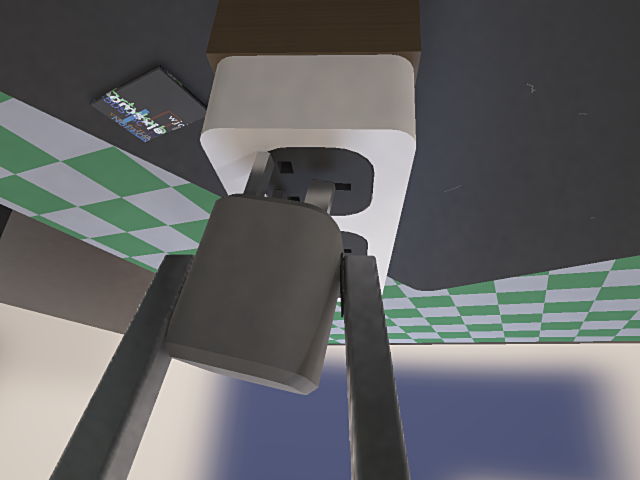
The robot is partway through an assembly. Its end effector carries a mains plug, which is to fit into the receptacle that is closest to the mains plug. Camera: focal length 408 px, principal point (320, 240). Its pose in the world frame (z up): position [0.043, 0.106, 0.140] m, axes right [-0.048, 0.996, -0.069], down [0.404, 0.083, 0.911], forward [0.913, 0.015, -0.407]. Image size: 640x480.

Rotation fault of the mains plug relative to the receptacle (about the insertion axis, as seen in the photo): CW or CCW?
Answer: CCW
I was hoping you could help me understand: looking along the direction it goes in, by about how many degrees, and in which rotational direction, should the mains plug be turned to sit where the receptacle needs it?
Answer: 3° clockwise
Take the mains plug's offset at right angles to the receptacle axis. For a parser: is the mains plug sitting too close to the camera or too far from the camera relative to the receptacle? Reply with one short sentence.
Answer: It is too close to the camera.
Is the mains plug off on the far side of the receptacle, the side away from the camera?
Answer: No
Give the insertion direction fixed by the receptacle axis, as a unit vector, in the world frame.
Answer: [0.00, 0.00, -1.00]
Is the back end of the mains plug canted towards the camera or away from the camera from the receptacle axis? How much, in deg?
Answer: away, 1°
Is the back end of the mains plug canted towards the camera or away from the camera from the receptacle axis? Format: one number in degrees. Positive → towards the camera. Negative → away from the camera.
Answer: -1
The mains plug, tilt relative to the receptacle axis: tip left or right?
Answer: right
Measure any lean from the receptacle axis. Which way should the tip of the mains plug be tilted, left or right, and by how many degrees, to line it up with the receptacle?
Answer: Left, 9 degrees
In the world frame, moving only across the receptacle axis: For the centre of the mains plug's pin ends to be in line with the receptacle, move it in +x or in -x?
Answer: +x
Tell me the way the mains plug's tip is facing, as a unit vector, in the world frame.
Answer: [-0.02, 0.16, -0.99]
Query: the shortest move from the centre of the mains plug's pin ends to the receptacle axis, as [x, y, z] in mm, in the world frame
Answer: [6.2, 5.3, 0.0]
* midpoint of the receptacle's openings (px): (317, 186)
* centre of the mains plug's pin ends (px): (301, 180)
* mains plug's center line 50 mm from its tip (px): (258, 327)
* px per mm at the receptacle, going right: 2.9
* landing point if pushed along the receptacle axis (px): (302, 175)
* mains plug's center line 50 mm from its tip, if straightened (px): (286, 330)
